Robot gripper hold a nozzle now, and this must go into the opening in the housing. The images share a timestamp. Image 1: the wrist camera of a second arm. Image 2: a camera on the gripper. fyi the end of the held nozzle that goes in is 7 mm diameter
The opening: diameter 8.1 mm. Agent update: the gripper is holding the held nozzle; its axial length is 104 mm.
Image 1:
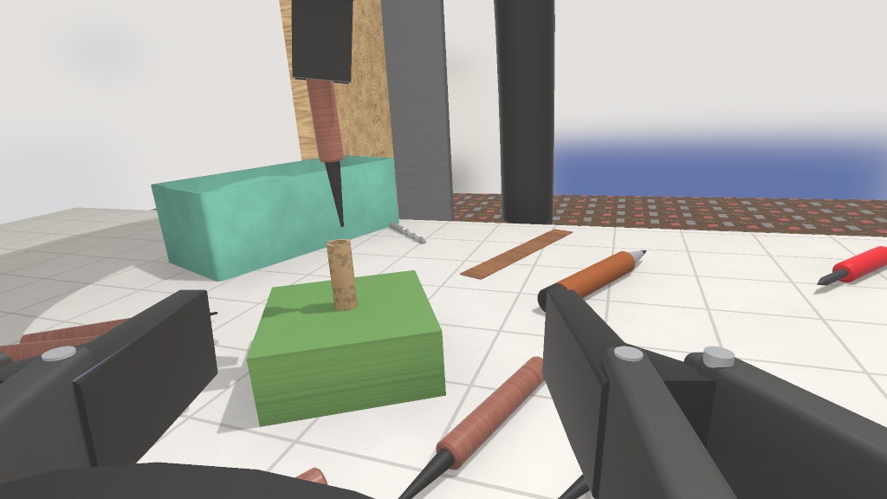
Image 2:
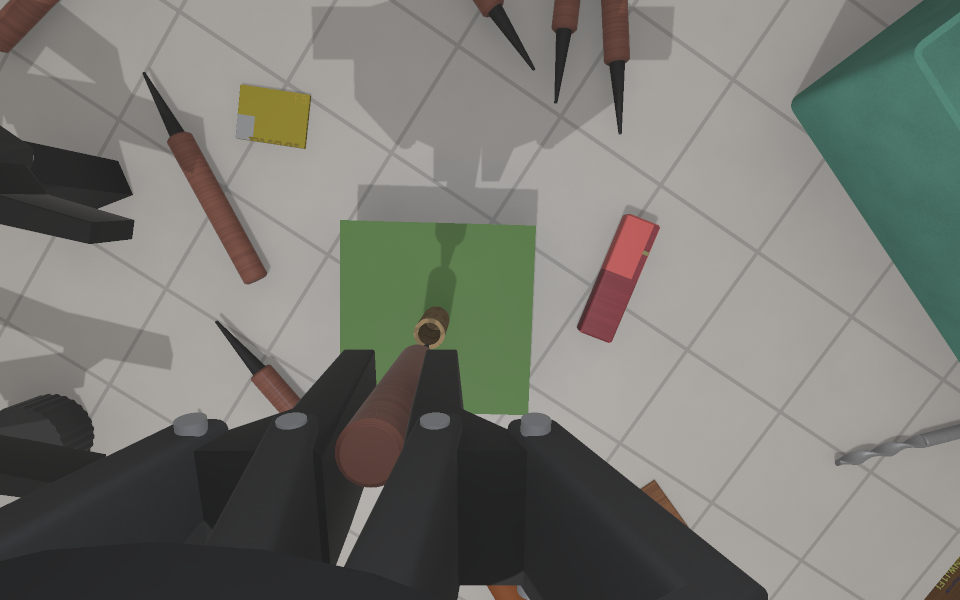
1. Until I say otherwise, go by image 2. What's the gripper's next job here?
Move the nozzle 0.0028 m up in the image. Then guide it straight in.
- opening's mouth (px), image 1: (338, 242)
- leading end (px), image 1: (342, 226)
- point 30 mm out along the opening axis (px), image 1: (330, 179)
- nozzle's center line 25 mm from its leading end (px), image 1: (334, 174)
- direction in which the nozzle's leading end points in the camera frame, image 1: [0.09, 0.95, 0.31]
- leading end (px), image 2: (427, 345)
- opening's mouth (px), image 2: (429, 333)
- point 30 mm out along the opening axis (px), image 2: (420, 351)
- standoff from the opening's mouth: 0.0074 m
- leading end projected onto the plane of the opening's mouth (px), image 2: (428, 341)
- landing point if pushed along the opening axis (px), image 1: (344, 241)
